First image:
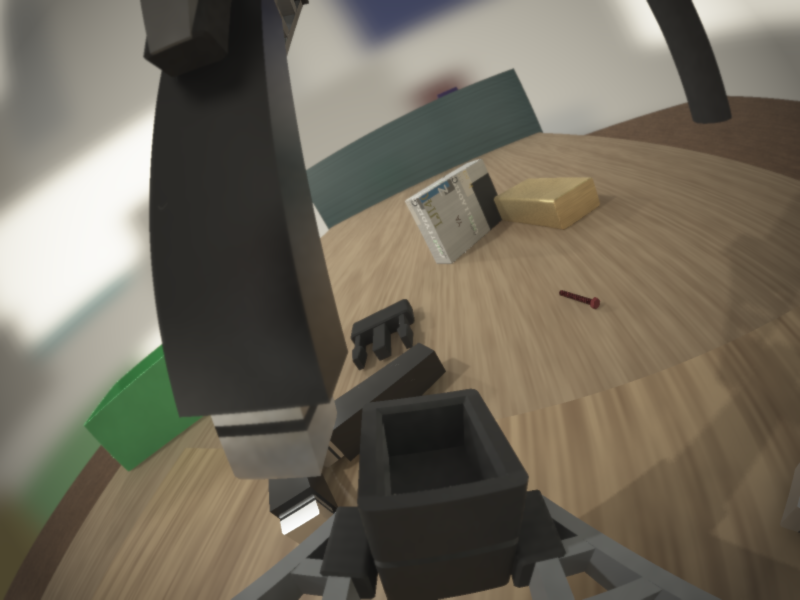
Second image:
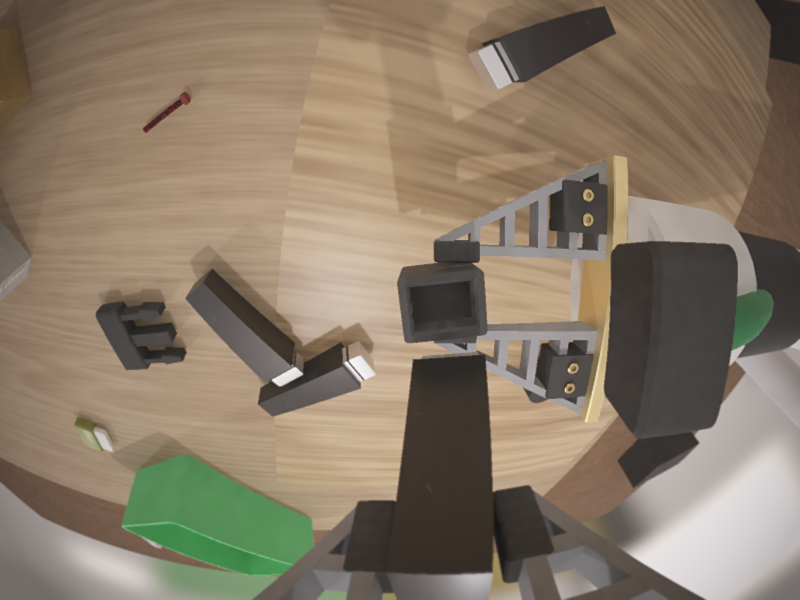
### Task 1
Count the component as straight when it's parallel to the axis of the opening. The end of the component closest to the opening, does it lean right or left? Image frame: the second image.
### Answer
It leans right.

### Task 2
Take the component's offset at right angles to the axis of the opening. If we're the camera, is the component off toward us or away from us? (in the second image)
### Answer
away from us

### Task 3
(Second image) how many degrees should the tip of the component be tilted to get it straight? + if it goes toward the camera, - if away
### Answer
-2°
